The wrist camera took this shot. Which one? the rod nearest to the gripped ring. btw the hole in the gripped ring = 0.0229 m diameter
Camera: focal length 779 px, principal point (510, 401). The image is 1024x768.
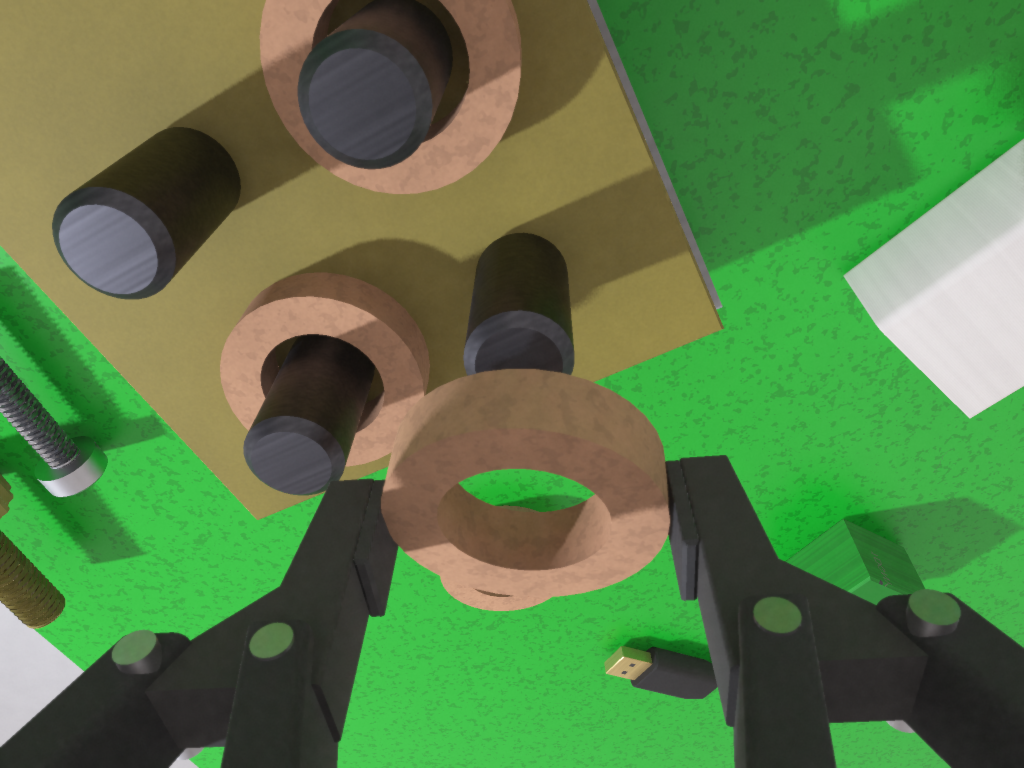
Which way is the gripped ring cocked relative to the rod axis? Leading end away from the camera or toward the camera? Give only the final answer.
toward
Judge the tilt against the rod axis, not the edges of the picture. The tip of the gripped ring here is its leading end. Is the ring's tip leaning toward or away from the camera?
It's leaning toward the camera.
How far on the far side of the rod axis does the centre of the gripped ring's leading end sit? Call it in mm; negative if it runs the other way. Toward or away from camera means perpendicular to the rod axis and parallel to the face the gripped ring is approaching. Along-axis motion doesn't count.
8.4
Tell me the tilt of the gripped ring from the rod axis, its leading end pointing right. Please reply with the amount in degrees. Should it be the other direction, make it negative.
2.8
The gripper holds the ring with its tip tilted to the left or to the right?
The tip is tilted to the right.
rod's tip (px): (518, 366)
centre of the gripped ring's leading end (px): (528, 464)
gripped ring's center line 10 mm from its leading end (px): (523, 523)
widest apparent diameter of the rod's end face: 88 px
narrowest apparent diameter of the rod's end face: 74 px
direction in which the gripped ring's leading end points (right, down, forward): [0.08, -0.72, 0.69]
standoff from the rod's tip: 12.3 mm
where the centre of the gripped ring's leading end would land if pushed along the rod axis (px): (528, 413)
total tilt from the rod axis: 12.5 degrees
